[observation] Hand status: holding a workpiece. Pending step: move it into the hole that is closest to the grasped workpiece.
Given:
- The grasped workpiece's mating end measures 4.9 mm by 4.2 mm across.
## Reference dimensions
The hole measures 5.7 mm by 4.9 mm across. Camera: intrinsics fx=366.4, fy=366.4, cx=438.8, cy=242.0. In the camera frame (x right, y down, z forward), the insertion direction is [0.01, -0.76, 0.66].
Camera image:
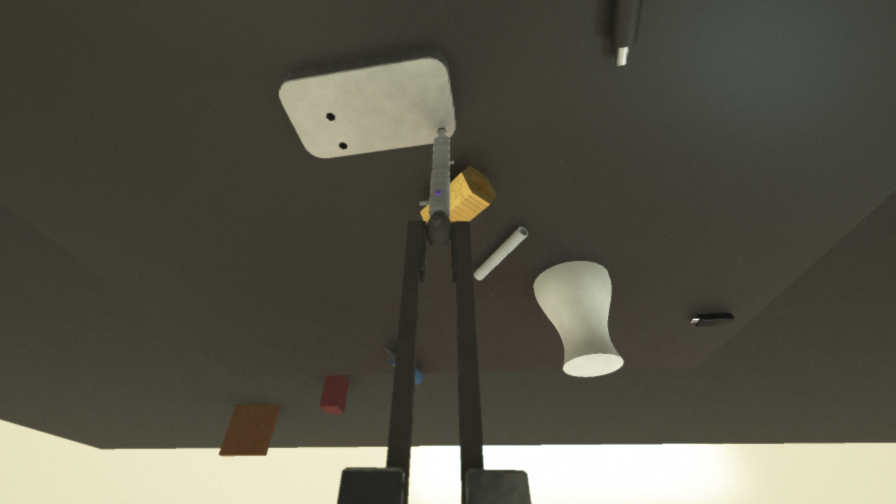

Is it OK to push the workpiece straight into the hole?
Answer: Yes. It's lined up and straight, so guide it straight in.
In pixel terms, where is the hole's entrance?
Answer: [441, 131]
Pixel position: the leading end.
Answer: [442, 132]
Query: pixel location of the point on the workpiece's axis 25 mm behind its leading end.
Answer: [441, 157]
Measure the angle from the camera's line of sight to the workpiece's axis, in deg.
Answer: 32.4
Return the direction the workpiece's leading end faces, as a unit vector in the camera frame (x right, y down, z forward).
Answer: [0.02, -0.76, 0.65]
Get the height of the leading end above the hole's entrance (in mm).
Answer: 0.2
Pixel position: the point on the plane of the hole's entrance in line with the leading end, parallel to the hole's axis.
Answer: [442, 131]
